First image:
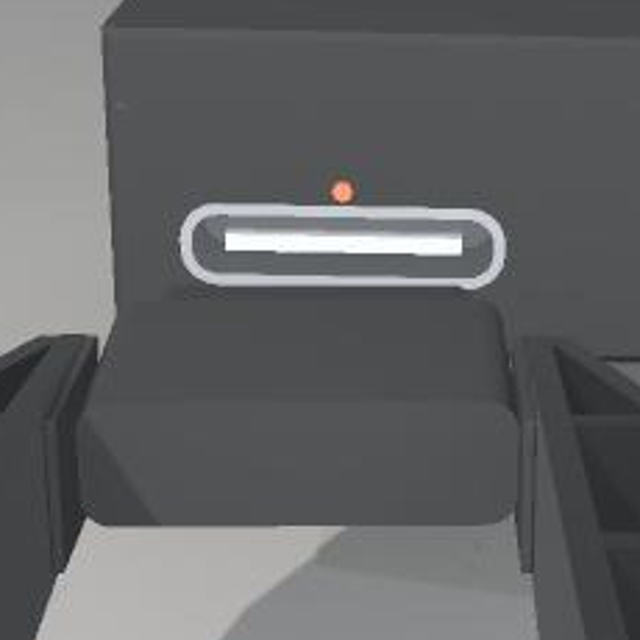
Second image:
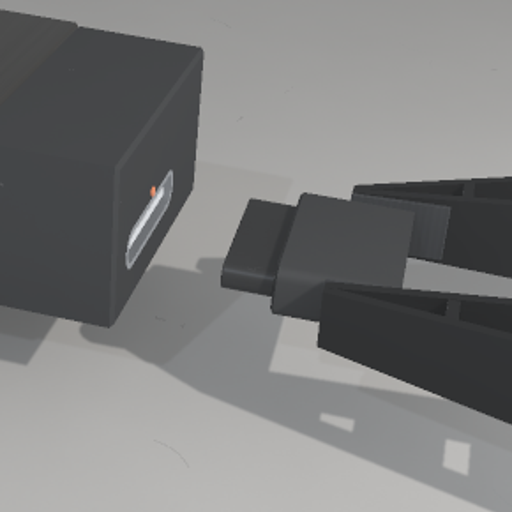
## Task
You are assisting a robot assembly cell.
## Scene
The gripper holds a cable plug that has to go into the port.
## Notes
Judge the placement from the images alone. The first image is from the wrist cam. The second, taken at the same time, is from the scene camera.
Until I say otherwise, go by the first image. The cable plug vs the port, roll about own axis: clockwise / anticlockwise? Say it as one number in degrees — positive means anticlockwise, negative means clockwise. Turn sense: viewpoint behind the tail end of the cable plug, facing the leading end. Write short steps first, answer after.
Across its leading end, its midline runs from [152, 313] to [475, 312]
Matched to the port, that would run from [152, 311] to [475, 314]
So it's rolled about 1° anticlockwise
Answer: +1
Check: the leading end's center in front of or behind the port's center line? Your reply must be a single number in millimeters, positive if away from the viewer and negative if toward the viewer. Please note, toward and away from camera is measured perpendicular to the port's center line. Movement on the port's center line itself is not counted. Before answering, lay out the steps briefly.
The first image: leading end at [314, 312], port at [342, 246]
The second image: leading end at [235, 240], port at [150, 217]
Let g be the gap along the axis, d the offset away from the first image's camera, and s the offset to the right in the first image
s ≈ -1.5 mm
In the first image it looks 6.7 mm out along the axis: 0.32 g + 0.95 d + 0.01 s = 6.7
In the second image it looks 17.9 mm out along the axis: 0.97 g + 0.07 d + 0.21 s = 17.9
Solving: g = 18.7 mm, d = 0.8 mm
Answer: +0.8
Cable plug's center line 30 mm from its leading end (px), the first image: [301, 441]
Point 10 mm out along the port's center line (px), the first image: [337, 278]
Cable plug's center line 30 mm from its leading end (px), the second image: [381, 267]
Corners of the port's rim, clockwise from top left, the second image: [171, 171], [170, 198], [127, 267], [128, 239]
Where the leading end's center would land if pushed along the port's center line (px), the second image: [148, 223]
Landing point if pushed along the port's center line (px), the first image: [327, 251]
